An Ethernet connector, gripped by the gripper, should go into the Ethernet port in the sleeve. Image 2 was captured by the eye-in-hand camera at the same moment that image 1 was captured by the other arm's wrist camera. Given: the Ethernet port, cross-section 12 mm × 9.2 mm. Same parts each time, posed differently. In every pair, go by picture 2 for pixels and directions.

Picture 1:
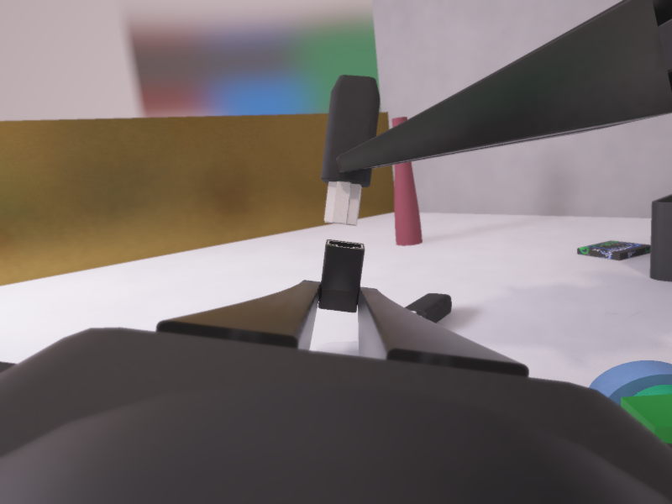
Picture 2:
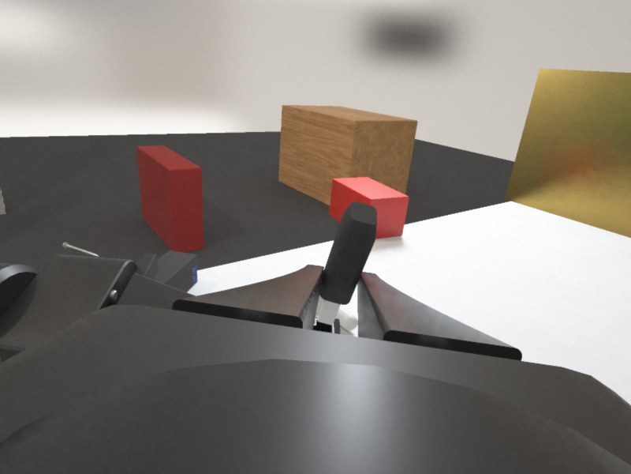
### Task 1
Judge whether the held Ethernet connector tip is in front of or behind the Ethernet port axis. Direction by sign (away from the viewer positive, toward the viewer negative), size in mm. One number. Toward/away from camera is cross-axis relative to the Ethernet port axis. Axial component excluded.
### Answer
2.6

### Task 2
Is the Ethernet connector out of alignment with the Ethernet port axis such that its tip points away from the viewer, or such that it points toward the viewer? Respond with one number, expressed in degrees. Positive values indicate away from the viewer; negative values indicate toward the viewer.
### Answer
-1

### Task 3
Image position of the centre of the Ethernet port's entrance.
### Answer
(324, 330)

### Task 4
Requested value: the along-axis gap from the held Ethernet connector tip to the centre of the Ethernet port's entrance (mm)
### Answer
7.4 mm

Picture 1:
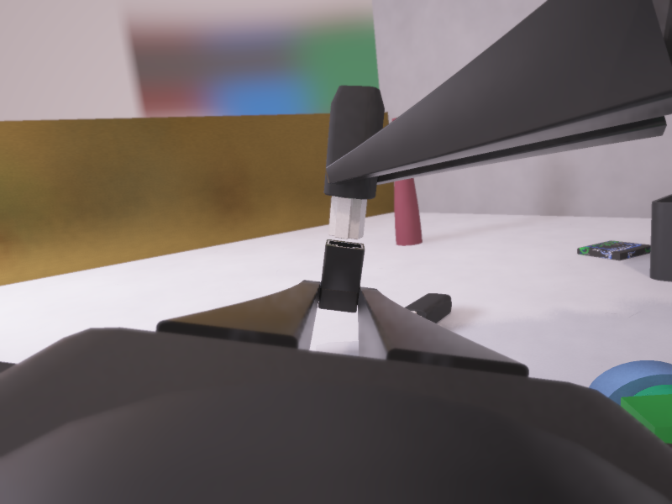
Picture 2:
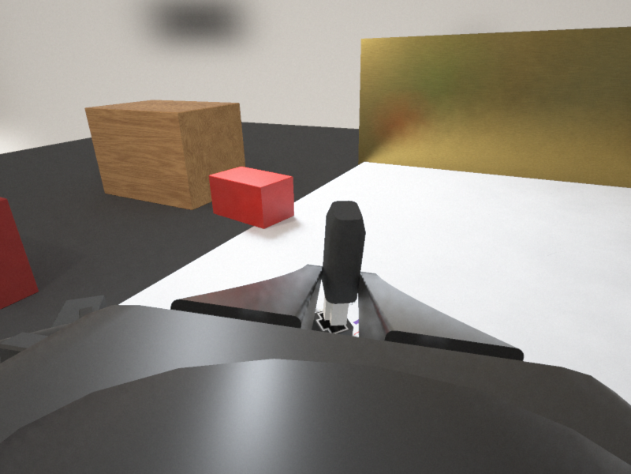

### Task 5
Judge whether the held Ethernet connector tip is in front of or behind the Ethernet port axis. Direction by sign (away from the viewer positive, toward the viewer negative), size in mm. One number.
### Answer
1.0

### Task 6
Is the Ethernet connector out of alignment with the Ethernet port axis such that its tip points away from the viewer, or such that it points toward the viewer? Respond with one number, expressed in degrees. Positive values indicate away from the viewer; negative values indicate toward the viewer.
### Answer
-1

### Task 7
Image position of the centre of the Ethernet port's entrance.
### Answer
(332, 321)

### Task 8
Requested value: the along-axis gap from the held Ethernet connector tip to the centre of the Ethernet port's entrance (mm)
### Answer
2.8 mm

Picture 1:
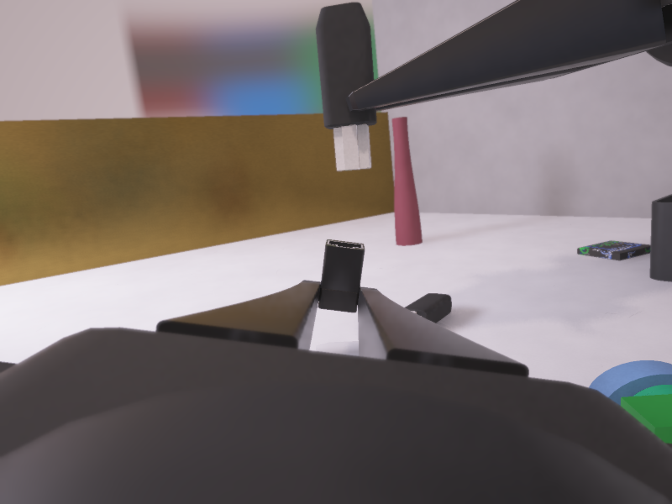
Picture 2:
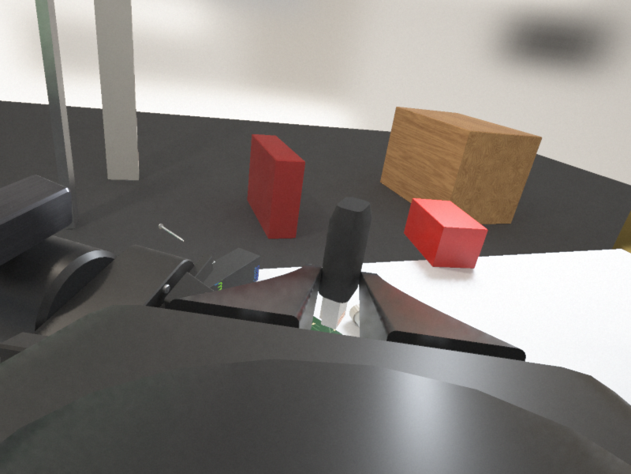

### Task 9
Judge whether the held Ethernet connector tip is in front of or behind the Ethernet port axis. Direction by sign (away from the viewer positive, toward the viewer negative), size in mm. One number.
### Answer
0.3

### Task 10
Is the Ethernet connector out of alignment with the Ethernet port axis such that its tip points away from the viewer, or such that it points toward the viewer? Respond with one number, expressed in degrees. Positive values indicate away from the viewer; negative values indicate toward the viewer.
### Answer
-12

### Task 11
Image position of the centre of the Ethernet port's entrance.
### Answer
(330, 361)

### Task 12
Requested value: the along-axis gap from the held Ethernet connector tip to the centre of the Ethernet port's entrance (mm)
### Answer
27.7 mm
